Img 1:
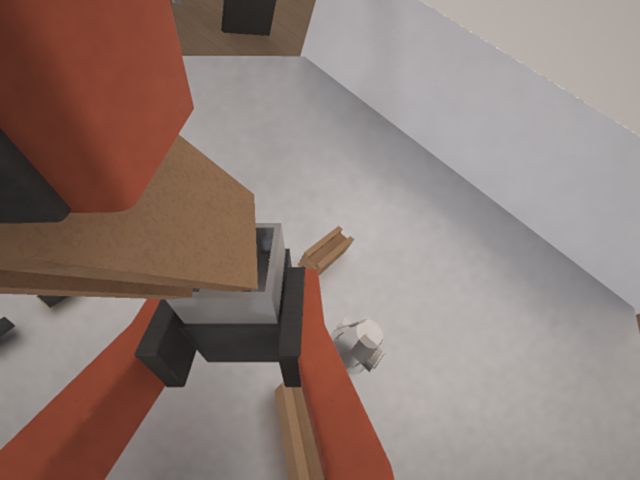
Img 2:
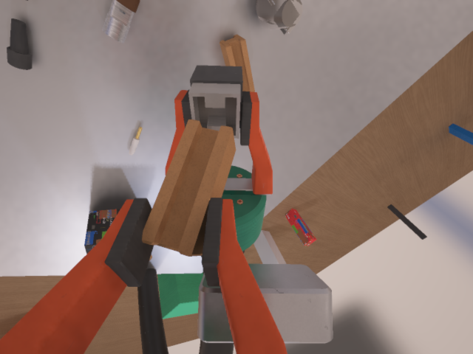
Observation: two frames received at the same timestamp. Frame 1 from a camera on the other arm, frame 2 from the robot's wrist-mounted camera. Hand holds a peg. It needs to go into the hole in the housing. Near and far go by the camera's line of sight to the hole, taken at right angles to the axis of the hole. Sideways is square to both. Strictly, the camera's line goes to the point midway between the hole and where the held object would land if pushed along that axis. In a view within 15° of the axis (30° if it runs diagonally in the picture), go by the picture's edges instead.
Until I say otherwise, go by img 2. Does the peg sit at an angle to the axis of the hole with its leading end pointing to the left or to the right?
right

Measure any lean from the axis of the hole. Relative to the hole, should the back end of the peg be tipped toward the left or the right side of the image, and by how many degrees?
Toward the right side, 10 degrees

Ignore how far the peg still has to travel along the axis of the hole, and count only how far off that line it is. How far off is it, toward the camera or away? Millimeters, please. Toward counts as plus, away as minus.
-5.0 mm

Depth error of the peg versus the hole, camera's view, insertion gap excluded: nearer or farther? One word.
farther

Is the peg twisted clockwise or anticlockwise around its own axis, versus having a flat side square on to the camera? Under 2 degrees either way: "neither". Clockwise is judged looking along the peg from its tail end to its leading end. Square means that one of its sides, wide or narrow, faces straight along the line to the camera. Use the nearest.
anticlockwise

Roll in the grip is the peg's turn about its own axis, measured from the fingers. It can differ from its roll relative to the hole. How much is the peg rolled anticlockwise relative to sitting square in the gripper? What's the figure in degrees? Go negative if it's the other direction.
4

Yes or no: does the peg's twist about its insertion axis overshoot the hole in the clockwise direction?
No

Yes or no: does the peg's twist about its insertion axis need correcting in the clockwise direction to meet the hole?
Yes

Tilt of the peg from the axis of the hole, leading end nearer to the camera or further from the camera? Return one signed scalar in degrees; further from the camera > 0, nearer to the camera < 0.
-30

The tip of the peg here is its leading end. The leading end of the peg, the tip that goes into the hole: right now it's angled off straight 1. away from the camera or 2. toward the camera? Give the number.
2
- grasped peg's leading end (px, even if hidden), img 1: (215, 247)
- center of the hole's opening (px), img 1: (229, 256)
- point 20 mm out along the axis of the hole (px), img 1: (209, 205)
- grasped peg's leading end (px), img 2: (214, 134)
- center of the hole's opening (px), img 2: (215, 117)
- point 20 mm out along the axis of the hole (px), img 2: (212, 135)
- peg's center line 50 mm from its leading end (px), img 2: (184, 220)
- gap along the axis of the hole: 10.0 mm
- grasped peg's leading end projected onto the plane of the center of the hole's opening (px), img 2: (216, 125)
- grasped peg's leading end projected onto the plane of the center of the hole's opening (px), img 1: (225, 270)

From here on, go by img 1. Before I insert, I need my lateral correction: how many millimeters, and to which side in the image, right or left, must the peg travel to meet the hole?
2.4 mm, right
